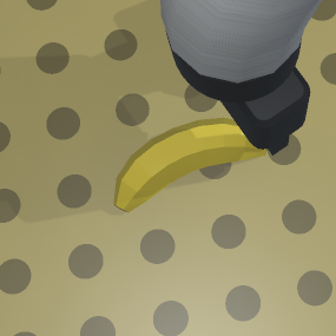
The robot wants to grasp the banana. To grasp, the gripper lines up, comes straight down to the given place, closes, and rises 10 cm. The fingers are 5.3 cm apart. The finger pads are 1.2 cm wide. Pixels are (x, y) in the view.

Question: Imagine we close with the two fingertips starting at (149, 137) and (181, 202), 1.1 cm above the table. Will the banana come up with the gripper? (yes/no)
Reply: yes
